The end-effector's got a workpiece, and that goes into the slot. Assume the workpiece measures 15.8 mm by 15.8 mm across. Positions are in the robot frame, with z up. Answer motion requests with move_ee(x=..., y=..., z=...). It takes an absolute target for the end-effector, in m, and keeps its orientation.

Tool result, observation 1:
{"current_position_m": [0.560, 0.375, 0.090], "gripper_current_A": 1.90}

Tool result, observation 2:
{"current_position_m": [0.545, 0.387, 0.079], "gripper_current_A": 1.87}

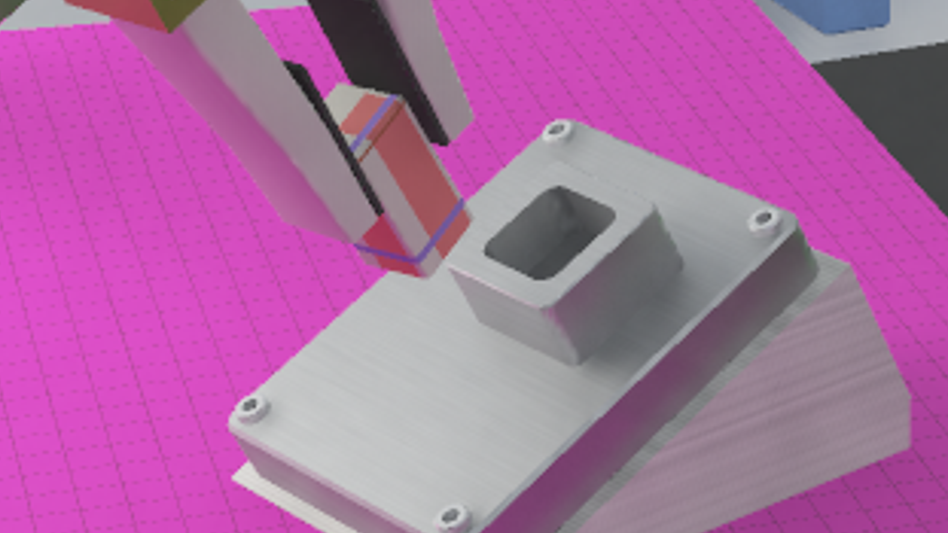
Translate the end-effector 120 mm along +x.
move_ee(x=0.665, y=0.387, z=0.079)
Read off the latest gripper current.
1.87 A
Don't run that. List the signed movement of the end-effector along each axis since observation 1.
[-0.015, 0.012, -0.011]
